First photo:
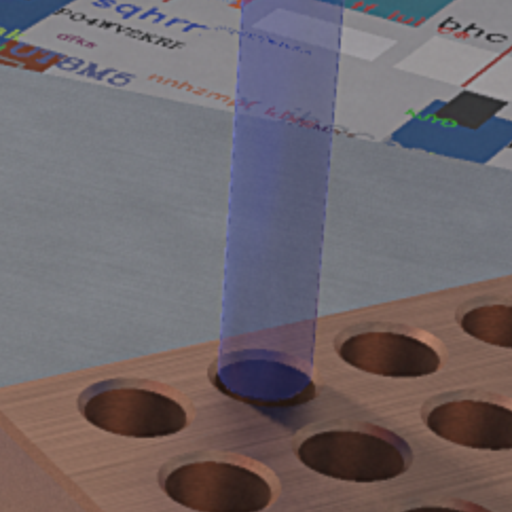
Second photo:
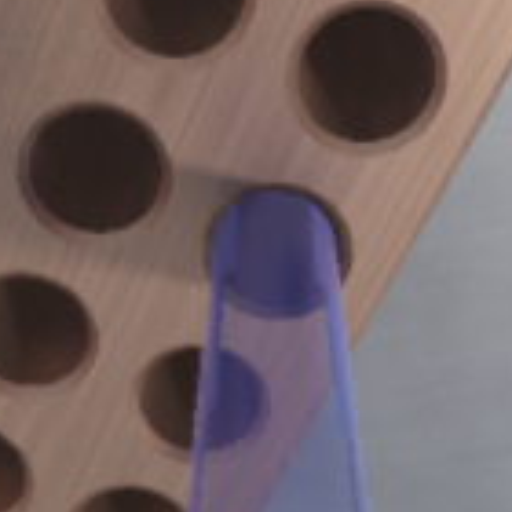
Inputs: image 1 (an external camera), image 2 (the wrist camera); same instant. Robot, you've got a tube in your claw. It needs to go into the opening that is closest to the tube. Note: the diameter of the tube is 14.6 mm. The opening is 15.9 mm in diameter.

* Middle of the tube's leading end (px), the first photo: (264, 377)
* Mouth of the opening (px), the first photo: (265, 377)
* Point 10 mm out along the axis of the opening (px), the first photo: (273, 322)
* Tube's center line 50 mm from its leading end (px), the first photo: (285, 98)
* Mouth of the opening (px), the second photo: (277, 253)
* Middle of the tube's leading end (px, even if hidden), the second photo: (274, 246)
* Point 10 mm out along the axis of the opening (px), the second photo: (278, 290)
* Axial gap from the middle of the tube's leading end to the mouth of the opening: 0.8 mm
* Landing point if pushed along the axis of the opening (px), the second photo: (274, 243)
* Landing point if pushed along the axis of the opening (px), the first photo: (263, 381)
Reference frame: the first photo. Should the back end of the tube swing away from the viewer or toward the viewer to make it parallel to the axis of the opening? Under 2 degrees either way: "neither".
Away
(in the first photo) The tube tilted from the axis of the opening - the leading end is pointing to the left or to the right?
Right
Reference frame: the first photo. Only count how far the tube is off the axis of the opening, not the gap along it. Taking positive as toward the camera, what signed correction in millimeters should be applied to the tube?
-1.4 mm
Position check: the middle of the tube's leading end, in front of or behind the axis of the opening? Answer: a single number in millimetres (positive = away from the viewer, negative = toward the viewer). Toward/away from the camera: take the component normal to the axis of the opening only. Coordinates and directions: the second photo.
-1.3
